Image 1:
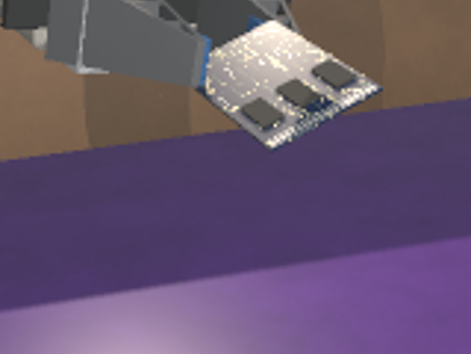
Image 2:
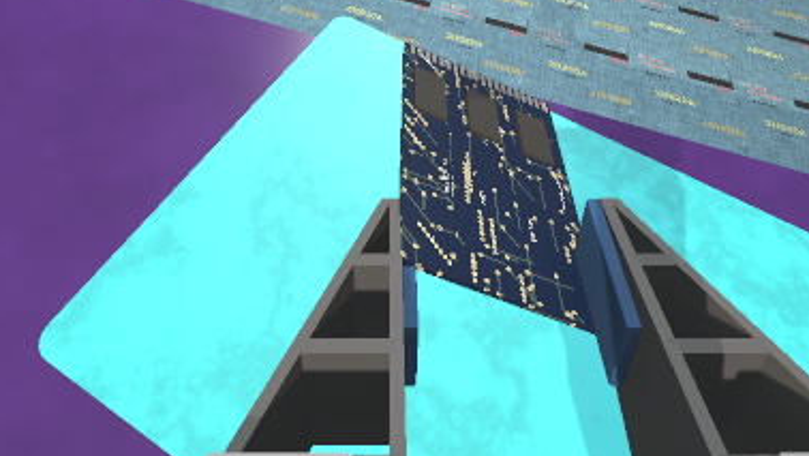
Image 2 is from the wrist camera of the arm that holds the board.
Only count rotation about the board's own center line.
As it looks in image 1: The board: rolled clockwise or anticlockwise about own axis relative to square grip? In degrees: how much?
anticlockwise, 27 degrees

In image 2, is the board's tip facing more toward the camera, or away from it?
away

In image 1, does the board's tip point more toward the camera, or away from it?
toward
